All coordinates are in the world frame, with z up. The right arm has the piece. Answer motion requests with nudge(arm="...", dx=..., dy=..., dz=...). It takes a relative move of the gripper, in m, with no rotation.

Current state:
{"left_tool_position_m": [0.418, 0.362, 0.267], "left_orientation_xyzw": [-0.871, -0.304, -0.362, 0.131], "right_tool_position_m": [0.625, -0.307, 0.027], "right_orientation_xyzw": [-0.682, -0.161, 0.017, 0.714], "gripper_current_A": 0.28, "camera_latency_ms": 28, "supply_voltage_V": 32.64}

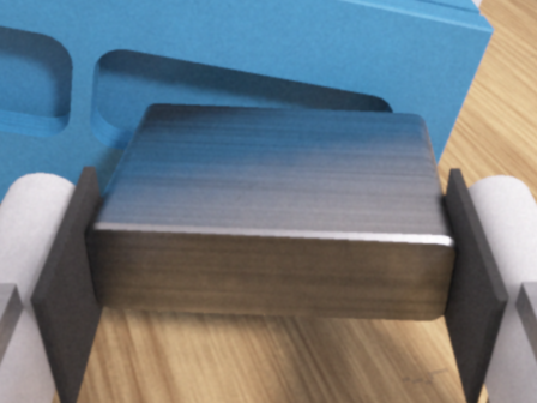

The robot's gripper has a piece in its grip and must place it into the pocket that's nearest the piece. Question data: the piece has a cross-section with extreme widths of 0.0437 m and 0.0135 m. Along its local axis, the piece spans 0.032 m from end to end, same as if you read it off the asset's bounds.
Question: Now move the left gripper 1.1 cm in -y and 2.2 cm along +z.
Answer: nudge(arm="left", dx=0.000, dy=-0.011, dz=0.022)
